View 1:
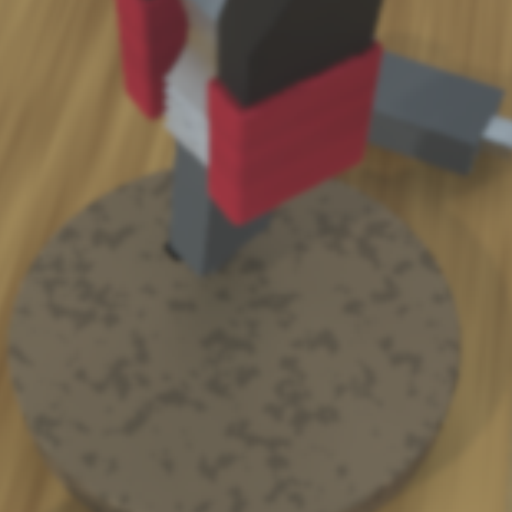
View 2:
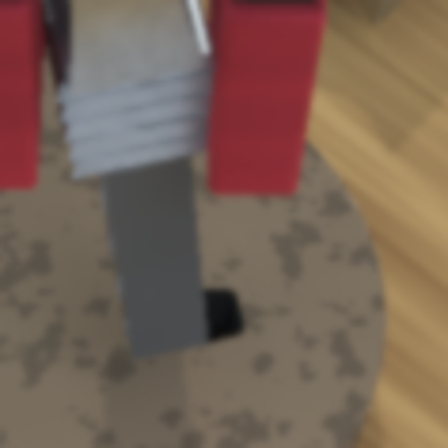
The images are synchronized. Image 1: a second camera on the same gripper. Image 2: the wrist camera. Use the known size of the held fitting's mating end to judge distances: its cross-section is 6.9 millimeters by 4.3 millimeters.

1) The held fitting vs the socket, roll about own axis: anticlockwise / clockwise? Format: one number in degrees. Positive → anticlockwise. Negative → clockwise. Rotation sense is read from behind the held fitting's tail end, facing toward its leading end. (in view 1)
-1.0
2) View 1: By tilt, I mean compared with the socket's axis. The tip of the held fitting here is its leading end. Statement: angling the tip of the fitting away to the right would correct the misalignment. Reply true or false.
true
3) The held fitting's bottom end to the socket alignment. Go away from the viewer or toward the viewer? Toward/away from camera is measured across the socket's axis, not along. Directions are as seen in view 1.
Away
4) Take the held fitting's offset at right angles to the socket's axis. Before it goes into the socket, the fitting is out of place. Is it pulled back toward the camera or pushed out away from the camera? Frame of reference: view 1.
Pulled back
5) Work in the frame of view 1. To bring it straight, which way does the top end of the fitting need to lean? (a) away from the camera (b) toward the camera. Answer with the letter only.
a
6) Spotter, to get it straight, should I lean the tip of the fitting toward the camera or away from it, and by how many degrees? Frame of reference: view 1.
Toward the camera, 7.3°
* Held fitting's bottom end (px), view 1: (216, 257)
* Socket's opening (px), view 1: (183, 244)
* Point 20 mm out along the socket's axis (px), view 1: (178, 163)
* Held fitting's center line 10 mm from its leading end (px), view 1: (221, 225)
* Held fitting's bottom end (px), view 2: (162, 329)
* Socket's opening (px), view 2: (219, 313)
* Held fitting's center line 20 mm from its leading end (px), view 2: (146, 207)
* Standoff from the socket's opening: 0.8 mm
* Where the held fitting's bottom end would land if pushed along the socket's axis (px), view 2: (161, 333)
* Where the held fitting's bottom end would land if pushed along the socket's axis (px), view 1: (216, 260)
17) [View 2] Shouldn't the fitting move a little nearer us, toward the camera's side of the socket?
No
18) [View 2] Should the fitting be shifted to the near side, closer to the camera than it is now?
No
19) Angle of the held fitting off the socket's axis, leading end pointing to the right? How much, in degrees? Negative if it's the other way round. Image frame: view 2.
8.7
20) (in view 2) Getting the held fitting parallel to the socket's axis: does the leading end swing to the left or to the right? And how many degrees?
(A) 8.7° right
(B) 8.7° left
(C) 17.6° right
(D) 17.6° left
B
